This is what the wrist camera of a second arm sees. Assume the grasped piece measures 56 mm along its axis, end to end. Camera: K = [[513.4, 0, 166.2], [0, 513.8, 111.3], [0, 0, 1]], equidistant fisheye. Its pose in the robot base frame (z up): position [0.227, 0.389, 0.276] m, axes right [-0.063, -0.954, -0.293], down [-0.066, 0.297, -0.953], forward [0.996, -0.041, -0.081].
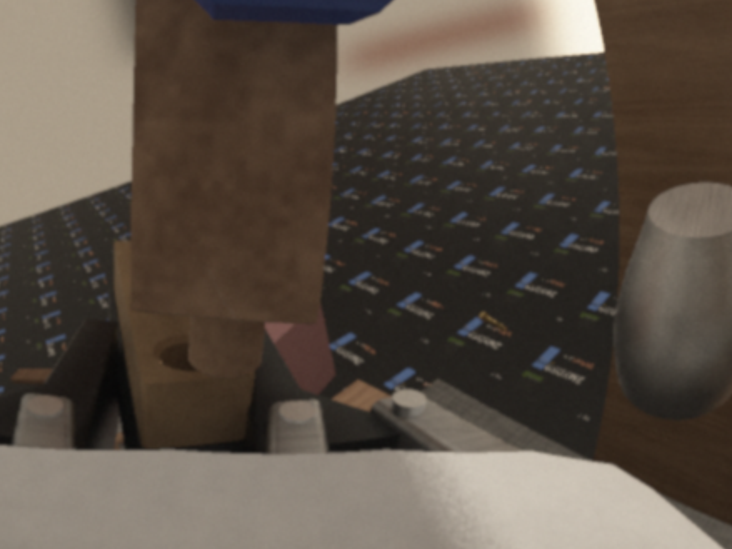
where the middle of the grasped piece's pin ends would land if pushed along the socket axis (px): x=233, y=326
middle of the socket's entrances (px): x=165, y=291
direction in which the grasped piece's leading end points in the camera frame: [-0.02, 1.00, 0.06]
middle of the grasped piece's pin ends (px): x=236, y=288
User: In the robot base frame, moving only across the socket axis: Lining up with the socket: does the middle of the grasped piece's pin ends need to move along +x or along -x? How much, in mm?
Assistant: 15 mm +x
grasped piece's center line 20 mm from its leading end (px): x=243, y=159
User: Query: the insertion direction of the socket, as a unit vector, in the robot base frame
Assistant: [0.00, 0.32, -0.95]
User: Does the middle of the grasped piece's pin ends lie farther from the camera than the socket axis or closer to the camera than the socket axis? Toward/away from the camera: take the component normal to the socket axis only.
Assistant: closer
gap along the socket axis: 7 mm
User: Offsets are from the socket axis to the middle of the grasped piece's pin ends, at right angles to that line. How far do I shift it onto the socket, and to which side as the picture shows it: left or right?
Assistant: 12 mm to the left
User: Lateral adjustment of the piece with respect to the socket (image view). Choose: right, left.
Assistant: Left
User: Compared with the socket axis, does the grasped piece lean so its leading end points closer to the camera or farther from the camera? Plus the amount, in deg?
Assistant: 0 degrees
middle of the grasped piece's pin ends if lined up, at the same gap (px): x=166, y=256
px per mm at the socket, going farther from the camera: 2.2
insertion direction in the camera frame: [-0.02, 1.00, 0.06]
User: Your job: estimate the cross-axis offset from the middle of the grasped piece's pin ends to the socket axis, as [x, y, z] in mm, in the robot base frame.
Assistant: [14.6, 9.2, 3.1]
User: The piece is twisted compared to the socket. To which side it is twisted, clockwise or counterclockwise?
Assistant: Clockwise
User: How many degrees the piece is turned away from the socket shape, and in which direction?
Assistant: 20° clockwise
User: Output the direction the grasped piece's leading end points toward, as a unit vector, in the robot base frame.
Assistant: [0.00, 0.32, -0.95]
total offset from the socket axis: 18 mm
